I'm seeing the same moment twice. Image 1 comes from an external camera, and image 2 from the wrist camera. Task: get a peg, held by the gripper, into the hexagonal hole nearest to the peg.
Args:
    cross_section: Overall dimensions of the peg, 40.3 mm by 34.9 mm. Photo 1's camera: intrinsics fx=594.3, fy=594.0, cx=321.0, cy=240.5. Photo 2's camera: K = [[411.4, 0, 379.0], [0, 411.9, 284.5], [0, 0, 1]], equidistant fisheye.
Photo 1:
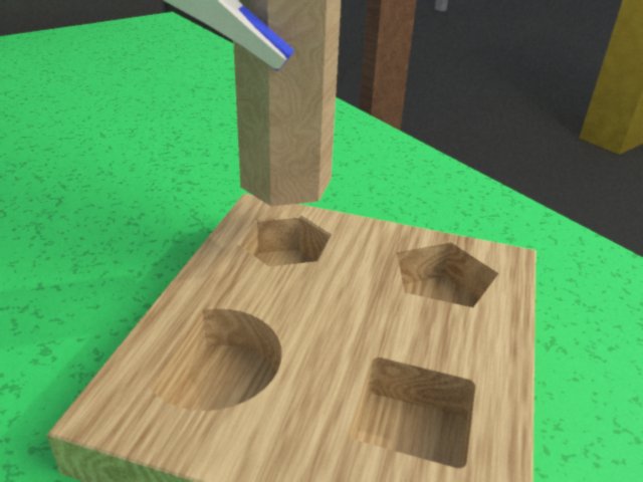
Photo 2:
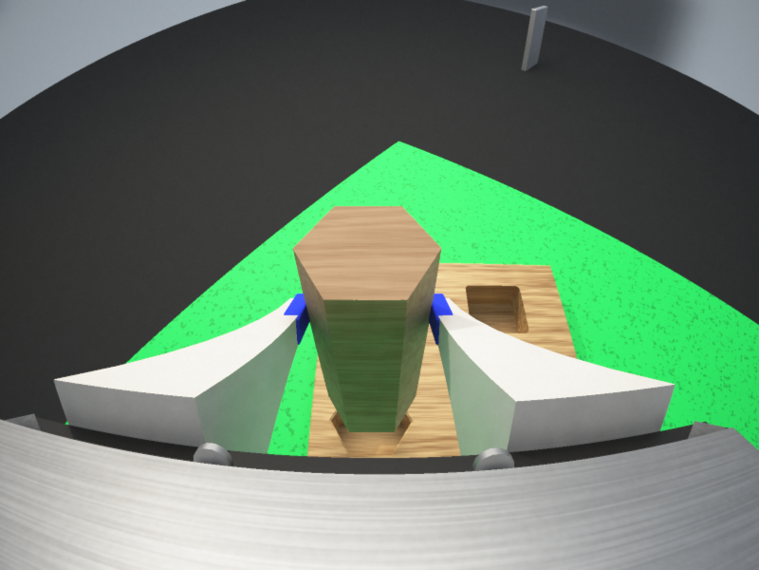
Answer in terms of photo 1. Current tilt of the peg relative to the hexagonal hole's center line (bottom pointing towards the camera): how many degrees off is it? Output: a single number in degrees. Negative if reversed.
0

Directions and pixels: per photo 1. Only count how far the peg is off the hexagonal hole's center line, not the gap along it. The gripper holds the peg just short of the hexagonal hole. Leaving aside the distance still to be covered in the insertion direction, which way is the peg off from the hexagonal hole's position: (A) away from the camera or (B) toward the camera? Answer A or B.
B

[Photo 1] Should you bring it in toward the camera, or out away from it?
Out away from it

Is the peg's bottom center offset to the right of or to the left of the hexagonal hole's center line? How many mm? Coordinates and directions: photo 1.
0 mm

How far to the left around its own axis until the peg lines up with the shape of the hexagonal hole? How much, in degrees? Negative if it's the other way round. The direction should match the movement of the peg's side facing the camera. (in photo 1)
1
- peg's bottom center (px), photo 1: (286, 183)
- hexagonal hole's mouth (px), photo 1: (285, 239)
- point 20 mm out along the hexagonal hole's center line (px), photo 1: (285, 202)
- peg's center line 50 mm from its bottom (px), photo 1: (286, 70)
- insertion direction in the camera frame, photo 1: [-0.04, 0.81, 0.58]
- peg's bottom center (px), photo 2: (372, 396)
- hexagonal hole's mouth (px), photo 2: (371, 421)
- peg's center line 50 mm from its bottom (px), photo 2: (369, 340)
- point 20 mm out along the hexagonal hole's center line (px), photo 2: (370, 407)
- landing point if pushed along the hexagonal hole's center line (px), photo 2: (373, 419)
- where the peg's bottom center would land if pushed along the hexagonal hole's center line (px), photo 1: (286, 240)
